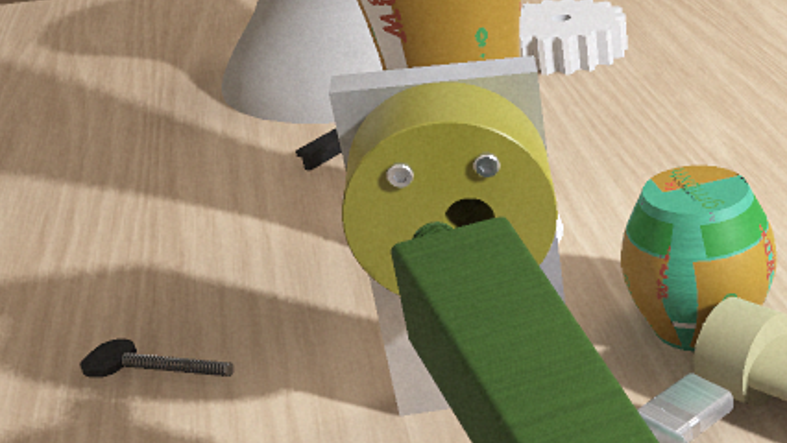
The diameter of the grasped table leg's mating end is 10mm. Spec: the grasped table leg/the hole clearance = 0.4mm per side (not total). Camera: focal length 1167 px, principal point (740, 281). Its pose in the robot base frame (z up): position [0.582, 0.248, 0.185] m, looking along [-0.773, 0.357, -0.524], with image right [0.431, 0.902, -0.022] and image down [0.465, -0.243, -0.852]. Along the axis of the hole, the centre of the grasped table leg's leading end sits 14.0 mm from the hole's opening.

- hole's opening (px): (469, 220)
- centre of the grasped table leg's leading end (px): (434, 242)
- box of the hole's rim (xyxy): [444, 198, 495, 242]
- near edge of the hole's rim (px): (469, 198)
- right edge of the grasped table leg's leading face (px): (457, 239)
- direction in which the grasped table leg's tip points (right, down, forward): [-0.48, -0.46, 0.75]
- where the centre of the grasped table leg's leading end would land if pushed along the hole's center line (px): (433, 211)
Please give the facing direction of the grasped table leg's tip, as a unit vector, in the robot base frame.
[-1.00, -0.05, 0.01]
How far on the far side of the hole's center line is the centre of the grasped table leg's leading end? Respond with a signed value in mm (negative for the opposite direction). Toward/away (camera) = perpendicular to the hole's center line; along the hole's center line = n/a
-2.4
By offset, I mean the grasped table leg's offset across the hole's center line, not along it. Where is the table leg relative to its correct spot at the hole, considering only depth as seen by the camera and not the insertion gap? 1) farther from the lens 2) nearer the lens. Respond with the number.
2
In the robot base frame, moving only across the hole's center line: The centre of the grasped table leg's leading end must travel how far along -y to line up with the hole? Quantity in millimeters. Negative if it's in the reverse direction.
-7.0
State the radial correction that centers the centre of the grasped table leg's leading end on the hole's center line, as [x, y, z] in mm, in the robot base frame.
[1.6, 7.0, -3.3]
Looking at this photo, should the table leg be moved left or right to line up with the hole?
It should be moved right.
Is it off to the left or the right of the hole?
left
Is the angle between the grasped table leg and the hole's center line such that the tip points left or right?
left
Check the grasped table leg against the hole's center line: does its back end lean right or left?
right
